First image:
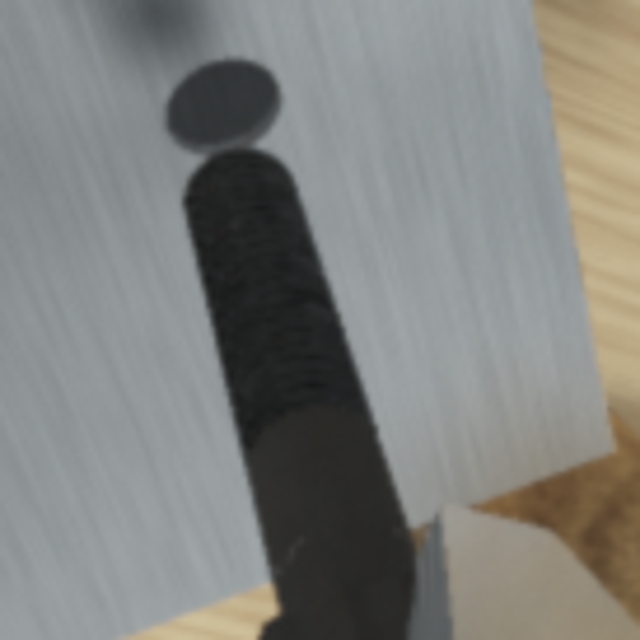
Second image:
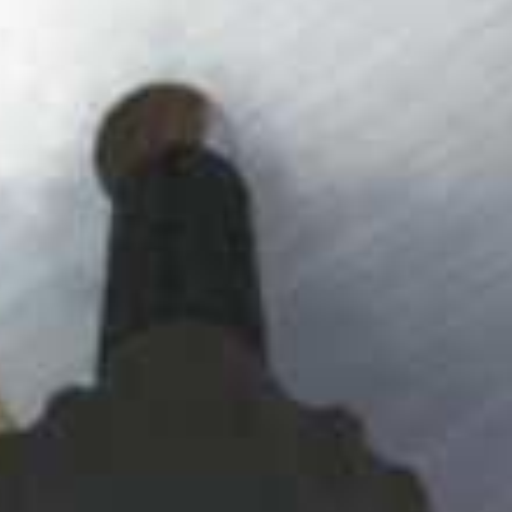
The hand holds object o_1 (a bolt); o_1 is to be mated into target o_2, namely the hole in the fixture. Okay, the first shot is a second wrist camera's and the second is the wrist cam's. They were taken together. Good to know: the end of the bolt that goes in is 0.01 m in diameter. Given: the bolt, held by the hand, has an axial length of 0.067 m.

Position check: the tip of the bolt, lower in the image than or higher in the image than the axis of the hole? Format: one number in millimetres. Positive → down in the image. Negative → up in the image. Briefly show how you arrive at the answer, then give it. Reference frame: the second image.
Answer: Tip at (182, 209), hole at (165, 155)
Gap along the axis ≈ 12.4 mm
Pushed straight in, it lands at (168, 180)
Its miss has a component of 25.6 px down in the image
Scale that way ≈ 13.3 px/mm
Offset = 25.6 / 13.3 = 1.9 mm
So: 1.9

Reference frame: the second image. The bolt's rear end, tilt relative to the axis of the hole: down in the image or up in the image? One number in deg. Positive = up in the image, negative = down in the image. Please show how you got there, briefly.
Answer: Tip at (182, 209)
30 mm back along its center line: (183, 374)
If it were straight, that would be at (227, 302)
The difference has a component of 72.0 px down in the image
At about 17.51 px/mm, that's 72.0 / 17.51 = 4.1 mm
Its rear end leans asin(4.1 / 30) = 8° that way, so its tip points up in the image
So: -8
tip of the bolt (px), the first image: (238, 194)
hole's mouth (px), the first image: (223, 108)
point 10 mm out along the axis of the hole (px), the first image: (252, 177)
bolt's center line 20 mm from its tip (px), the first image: (279, 337)
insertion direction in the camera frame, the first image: [-0.25, -0.52, 0.82]
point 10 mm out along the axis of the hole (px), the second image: (176, 176)
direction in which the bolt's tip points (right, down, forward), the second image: [0.00, -0.45, 0.90]
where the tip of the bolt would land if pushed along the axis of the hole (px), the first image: (203, 107)

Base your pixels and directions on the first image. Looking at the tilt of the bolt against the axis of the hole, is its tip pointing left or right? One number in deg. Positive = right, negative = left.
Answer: 4

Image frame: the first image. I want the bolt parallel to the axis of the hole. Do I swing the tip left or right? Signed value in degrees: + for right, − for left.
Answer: -4
